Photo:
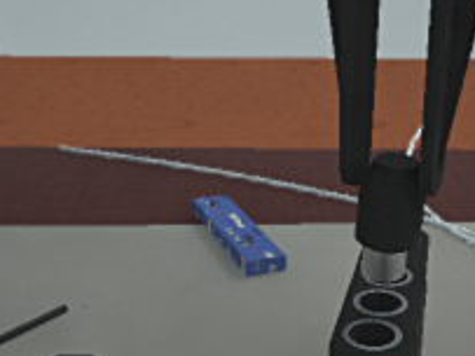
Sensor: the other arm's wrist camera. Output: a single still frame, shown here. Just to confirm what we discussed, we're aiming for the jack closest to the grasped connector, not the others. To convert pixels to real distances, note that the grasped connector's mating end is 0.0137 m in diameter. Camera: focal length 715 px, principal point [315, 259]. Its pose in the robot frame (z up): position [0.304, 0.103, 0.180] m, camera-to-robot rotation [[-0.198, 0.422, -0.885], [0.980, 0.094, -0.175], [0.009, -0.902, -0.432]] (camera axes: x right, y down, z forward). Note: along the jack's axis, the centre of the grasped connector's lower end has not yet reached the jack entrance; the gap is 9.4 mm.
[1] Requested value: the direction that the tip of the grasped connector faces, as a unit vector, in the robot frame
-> [-0.04, -0.07, -1.00]

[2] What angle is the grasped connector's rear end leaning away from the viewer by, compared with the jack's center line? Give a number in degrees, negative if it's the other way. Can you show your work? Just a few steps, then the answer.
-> Tip at [381, 276]
30 mm back along its center line: [392, 190]
If it were straight, that would be at [386, 188]
The difference has a component of 1.6 px toward the viewer
At about 1.13 px/mm, that's 1.6 / 1.13 = 1.4 mm
Its rear end leans asin(1.4 / 30) = 3° that way, so its tip points away from the viewer
Answer: -3

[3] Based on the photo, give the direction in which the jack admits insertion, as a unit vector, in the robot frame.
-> [0.00, 0.00, -1.00]

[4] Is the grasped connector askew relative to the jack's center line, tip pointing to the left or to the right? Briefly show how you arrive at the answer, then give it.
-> Tip at [381, 276]
30 mm back along its center line: [392, 190]
If it were straight, that would be at [386, 188]
The difference has a component of 6.5 px to the right
At about 3.32 px/mm, that's 6.5 / 3.32 = 2.0 mm
Its rear end leans asin(2.0 / 30) = 4° that way, so its tip points to the left
Answer: left

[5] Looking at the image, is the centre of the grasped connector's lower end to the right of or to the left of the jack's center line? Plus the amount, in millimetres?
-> 0.0 mm

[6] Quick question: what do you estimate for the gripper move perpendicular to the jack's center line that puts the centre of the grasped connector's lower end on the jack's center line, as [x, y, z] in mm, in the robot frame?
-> [0.1, 0.0, 0.0]

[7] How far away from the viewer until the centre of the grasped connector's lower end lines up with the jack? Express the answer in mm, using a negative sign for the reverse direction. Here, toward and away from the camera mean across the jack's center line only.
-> -0.1

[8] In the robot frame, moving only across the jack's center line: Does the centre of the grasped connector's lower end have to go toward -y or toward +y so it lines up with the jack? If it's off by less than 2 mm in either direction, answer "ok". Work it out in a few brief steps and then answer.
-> Move to the right ≈ 0.0 mm, along [-0.09, 1.00, 0.00]
Move away from the viewer ≈ -0.1 mm, along [-1.00, -0.09, 0.00]
y: 0.0 × 1.0 + -0.1 × -0.09 = 0.0 mm
Answer: ok

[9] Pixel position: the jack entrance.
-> [380, 302]

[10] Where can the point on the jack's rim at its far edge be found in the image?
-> [380, 292]

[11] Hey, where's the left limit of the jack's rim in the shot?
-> [358, 300]

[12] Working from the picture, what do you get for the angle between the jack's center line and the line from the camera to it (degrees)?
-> 61

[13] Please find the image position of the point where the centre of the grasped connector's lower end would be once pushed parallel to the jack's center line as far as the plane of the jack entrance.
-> [380, 302]

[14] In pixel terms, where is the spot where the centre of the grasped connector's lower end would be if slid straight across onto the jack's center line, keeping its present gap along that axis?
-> [381, 276]
